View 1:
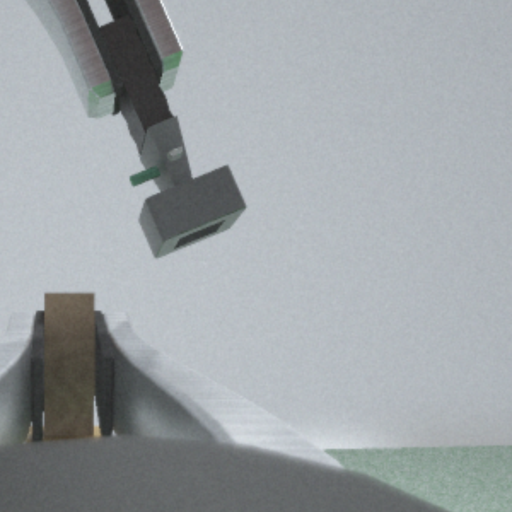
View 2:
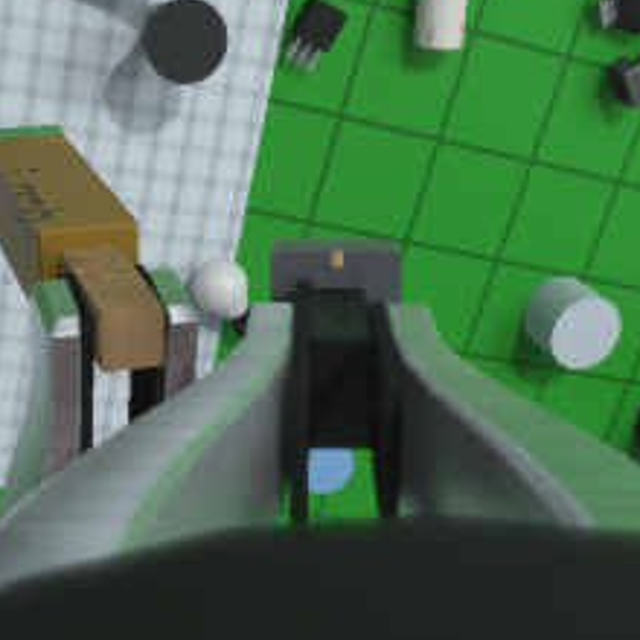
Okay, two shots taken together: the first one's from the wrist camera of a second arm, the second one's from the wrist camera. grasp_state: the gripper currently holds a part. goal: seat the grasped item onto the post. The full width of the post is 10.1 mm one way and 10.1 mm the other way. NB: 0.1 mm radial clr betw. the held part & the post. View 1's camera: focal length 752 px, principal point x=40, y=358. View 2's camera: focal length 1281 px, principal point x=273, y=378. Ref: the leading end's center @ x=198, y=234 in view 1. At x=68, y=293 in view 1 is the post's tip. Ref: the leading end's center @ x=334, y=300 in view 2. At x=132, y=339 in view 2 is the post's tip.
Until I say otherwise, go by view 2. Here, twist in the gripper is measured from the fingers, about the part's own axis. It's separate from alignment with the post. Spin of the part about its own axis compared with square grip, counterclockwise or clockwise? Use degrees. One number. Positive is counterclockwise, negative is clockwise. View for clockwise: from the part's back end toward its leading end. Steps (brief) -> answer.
Across its leading end, its midline runs from x=272, y=300 to x=396, y=300
Square in the fingers, that would run from x=272, y=300 to x=396, y=300
So it's rolled about 0°
Answer: 0
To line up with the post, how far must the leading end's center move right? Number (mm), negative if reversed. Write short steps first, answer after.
Leading end at x=334, y=300, post at x=132, y=339
Gap along the axis ≈ 12.7 mm
Pushed straight on, it lands at x=304, y=272
Its miss has a component of 173.8 px right
Scale that way ≈ 6.08 px/mm
Offset = 173.8 / 6.08 = 28.6 mm
Answer: -28.6
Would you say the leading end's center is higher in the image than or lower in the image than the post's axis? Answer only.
Higher
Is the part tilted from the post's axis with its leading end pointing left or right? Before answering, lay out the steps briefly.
Leading end at x=334, y=300
30 mm back along its center line: x=338, y=352
If it were straight, that would be at x=422, y=380
The difference has a component of 78.8 px left
At about 7.07 px/mm, that's 78.8 / 7.07 = 11.1 mm
Its back end leans asin(11.1 / 30) = 22° that way, so its leading end points right
Answer: Right
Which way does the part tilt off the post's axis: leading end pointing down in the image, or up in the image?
Down
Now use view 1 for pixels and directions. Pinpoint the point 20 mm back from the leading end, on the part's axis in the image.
x=162, y=152
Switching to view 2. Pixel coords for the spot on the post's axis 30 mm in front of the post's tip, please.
x=188, y=423
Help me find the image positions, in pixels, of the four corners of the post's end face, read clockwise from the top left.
x=99, y=312, x=163, y=305, x=164, y=364, x=102, y=373
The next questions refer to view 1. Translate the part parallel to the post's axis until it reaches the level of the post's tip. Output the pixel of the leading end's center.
x=198, y=293
